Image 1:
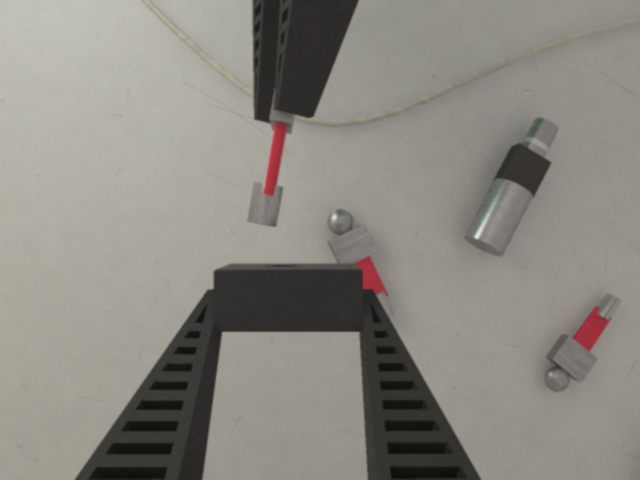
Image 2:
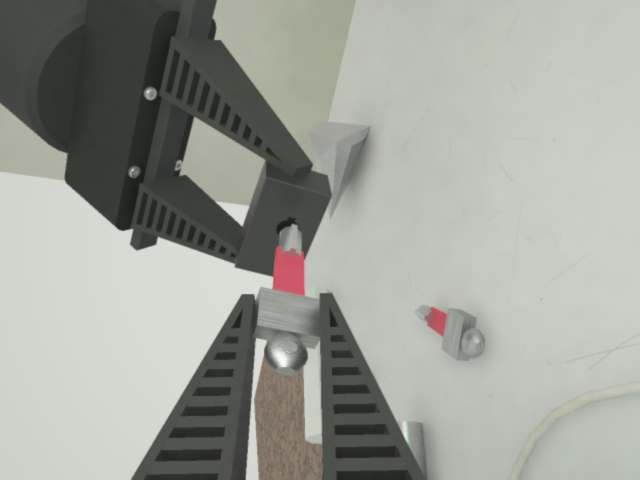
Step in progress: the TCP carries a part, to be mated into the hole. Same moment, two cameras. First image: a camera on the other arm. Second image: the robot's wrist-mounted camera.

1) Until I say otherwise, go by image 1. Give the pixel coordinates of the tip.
x=263, y=224
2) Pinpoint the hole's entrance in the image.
x=284, y=265
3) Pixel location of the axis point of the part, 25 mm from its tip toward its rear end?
x=279, y=135
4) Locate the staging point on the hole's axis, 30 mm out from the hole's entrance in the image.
x=283, y=158
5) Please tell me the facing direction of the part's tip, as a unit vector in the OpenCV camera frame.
[-0.18, 0.98, 0.03]
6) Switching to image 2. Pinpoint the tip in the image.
x=290, y=234
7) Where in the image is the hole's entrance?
x=287, y=230
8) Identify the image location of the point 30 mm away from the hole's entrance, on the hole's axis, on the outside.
x=291, y=284
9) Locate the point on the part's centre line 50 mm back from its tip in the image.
x=285, y=367
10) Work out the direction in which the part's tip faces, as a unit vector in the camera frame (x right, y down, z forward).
[-0.02, -0.68, 0.74]
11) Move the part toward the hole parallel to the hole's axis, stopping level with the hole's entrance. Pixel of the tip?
x=289, y=216
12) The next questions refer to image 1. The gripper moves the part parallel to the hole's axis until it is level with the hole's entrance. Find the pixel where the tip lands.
x=264, y=266
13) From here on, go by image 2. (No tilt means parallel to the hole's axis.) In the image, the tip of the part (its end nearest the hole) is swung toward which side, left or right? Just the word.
right
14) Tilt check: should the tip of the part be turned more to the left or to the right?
left
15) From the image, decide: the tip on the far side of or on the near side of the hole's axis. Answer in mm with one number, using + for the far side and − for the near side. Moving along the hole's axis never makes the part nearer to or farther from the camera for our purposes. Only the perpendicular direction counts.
-5.6
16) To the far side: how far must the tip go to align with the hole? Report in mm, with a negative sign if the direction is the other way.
5.6
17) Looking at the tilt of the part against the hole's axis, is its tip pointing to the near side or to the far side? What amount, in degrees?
near side, 9°
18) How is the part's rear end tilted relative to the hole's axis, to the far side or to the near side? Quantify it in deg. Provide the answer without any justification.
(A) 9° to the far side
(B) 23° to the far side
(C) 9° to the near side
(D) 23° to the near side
A
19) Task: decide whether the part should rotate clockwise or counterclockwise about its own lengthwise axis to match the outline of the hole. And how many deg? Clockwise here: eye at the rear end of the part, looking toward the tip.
clockwise, 2°
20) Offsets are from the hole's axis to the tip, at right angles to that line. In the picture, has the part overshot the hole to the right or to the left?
It has overshot to the right.
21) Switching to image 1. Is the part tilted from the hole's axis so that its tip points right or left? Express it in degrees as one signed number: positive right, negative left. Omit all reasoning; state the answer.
-10
